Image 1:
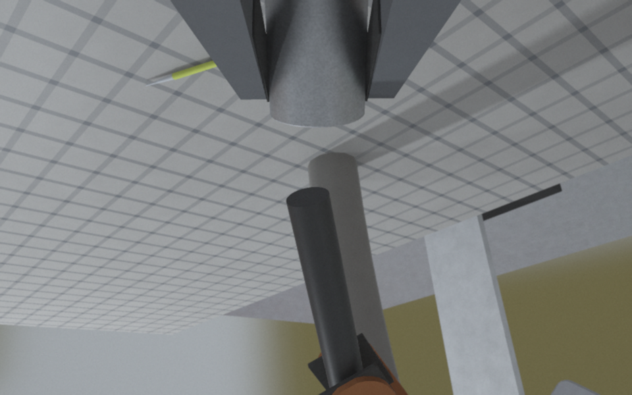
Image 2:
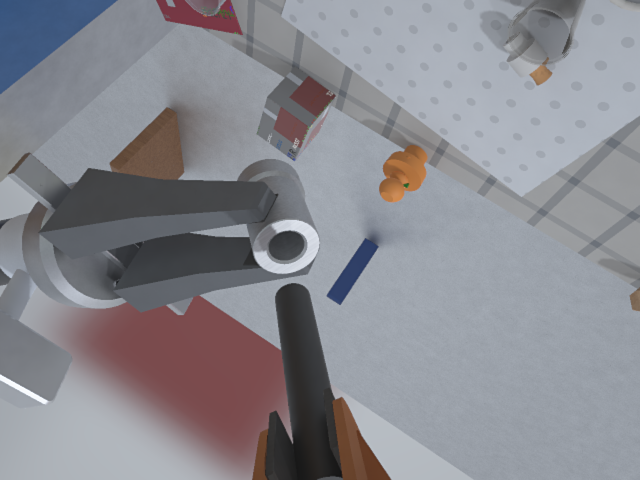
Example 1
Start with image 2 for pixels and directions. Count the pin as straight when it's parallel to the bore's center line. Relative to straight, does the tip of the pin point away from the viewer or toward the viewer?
away

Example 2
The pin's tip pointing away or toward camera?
away

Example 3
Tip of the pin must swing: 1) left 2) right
1

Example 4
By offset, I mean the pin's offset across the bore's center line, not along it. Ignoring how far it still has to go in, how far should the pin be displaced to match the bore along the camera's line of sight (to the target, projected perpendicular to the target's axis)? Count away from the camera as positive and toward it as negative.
-4.4 mm

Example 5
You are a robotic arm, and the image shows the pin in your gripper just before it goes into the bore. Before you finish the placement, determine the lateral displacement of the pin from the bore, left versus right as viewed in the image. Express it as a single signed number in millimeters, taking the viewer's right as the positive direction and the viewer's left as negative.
-3.5 mm

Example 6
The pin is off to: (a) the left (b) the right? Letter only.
a

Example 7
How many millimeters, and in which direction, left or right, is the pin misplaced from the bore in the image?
3.5 mm, left
